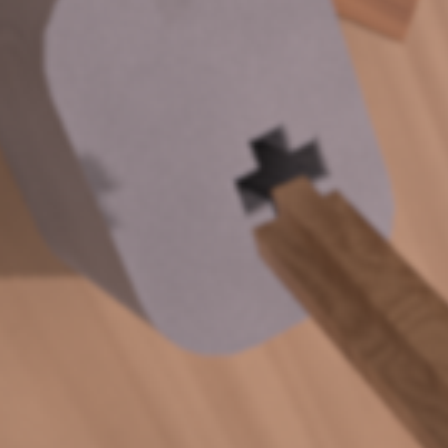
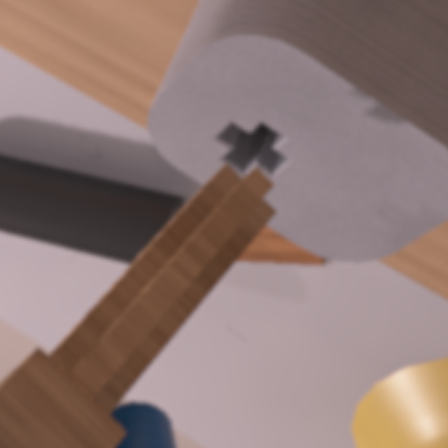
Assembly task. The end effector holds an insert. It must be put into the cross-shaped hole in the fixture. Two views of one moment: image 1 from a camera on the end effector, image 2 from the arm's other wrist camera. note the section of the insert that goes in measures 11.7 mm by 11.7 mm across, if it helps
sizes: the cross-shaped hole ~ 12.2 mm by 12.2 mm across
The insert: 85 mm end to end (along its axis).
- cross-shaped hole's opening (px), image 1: [281, 177]
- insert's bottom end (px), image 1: [297, 221]
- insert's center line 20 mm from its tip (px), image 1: [374, 307]
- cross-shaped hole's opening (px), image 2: [252, 149]
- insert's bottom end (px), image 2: [244, 193]
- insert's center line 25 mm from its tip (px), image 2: [173, 275]
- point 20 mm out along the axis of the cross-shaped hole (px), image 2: [220, 232]
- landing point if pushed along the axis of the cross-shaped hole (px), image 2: [267, 133]
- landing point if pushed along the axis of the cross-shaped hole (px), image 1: [248, 197]

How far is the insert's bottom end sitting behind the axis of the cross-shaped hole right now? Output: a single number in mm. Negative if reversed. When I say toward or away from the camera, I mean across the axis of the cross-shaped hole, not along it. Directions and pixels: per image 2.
-4.9

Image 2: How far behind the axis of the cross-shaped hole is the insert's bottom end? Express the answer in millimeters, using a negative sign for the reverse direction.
-4.9

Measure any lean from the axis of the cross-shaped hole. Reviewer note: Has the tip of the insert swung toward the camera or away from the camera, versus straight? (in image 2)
The tip has swung 10° away from the camera.

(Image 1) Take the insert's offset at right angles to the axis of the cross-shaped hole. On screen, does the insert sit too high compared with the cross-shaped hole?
No
